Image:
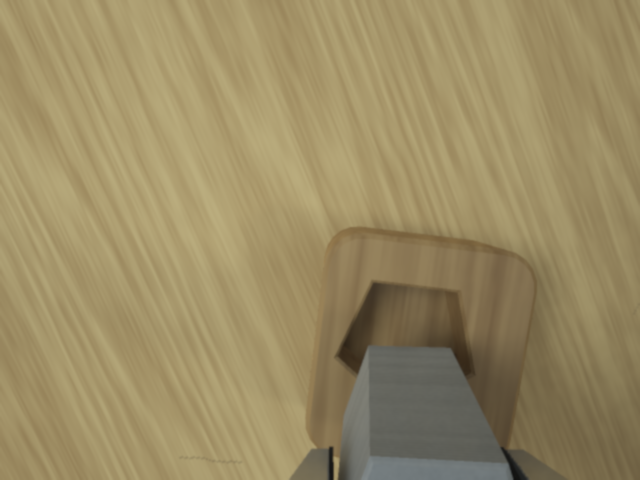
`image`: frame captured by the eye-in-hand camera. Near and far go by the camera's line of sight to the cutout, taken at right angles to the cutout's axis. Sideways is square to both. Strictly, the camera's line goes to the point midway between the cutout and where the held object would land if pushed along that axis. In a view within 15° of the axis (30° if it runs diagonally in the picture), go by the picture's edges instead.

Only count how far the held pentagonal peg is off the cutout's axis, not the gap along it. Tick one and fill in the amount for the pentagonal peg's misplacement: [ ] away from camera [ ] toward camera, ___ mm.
Away from camera, 7.8 mm
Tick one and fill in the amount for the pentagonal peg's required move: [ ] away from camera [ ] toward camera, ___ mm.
Toward camera, 7.8 mm
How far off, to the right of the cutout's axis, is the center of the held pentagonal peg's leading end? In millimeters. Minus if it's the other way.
-5.5
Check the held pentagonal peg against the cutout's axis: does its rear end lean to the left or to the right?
Left
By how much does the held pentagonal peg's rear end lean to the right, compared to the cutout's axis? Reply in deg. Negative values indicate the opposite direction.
-5
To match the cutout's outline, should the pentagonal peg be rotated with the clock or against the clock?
with
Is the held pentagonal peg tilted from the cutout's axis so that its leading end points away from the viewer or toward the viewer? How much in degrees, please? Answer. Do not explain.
0°
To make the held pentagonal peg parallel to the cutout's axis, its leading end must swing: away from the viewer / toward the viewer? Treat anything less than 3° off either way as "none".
none
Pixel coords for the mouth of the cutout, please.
[407, 344]
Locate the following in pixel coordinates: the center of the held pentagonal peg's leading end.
[407, 397]
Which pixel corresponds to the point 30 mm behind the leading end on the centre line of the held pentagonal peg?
[422, 476]
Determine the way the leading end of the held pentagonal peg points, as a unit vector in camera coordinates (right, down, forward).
[0.10, -0.15, 0.98]
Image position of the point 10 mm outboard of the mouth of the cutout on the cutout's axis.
[414, 357]
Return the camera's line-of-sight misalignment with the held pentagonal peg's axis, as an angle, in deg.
27°
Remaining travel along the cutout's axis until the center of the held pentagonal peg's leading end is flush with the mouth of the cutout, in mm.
11.7 mm
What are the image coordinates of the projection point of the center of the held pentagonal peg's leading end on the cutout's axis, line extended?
[415, 360]
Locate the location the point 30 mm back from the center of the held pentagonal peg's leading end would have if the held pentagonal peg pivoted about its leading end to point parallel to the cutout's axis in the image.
[435, 471]
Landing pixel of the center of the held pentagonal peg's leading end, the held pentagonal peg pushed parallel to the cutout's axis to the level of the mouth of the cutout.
[400, 378]
